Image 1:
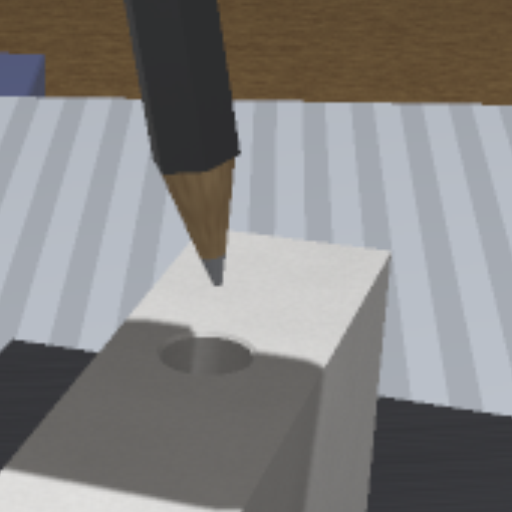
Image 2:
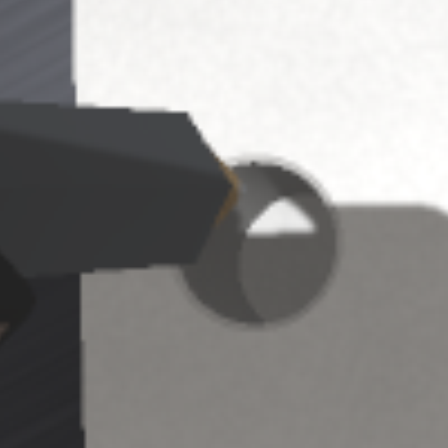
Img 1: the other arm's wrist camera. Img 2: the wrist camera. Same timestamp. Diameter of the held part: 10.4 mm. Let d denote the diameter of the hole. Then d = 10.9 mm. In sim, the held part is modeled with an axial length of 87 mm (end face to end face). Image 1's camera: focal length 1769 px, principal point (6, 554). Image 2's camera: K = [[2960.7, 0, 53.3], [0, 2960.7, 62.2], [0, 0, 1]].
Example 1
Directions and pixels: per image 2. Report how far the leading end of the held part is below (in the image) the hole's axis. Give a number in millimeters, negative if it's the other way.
-2.9

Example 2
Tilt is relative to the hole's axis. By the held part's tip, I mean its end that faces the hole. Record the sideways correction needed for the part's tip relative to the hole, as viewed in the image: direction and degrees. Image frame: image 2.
Left, 9.8°

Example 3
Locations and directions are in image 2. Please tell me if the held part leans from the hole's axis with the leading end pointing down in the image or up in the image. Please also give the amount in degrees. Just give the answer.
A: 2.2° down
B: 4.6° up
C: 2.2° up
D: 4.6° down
B

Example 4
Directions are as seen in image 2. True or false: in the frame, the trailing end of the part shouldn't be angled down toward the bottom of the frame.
True
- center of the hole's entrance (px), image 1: (206, 352)
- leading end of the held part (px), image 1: (217, 284)
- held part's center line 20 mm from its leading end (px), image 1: (190, 121)
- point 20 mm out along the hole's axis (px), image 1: (212, 190)
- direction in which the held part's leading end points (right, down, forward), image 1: [0.21, 0.82, 0.53]
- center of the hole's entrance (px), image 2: (254, 242)
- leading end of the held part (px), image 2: (237, 189)
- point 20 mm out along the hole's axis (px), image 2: (202, 220)
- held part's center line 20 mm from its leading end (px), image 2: (125, 190)
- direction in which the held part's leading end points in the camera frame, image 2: [0.38, 0.04, 0.92]
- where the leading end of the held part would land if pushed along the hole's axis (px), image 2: (255, 198)
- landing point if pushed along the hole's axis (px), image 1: (215, 342)
